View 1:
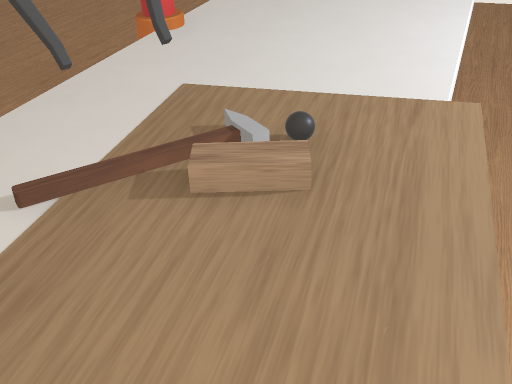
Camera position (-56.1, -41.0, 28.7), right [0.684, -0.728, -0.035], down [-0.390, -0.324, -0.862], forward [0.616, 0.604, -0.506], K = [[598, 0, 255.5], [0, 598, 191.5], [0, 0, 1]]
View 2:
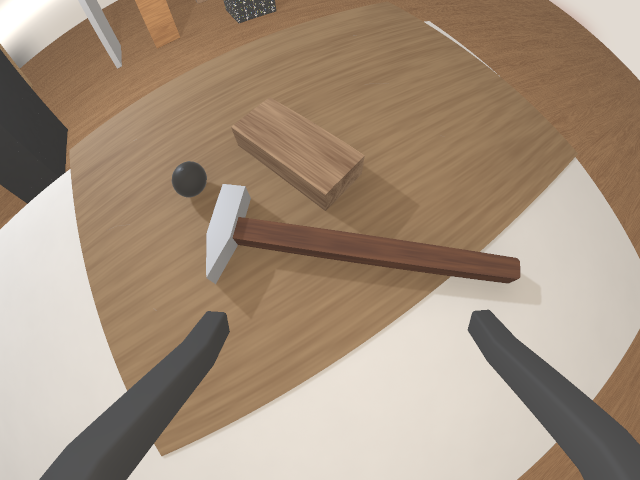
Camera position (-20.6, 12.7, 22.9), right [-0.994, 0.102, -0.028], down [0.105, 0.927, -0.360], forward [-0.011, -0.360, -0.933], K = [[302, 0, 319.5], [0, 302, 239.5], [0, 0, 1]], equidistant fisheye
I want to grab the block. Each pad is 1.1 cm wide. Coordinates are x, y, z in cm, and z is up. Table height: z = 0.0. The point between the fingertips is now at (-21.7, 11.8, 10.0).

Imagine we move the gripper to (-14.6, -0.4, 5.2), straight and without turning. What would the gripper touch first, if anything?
Nothing
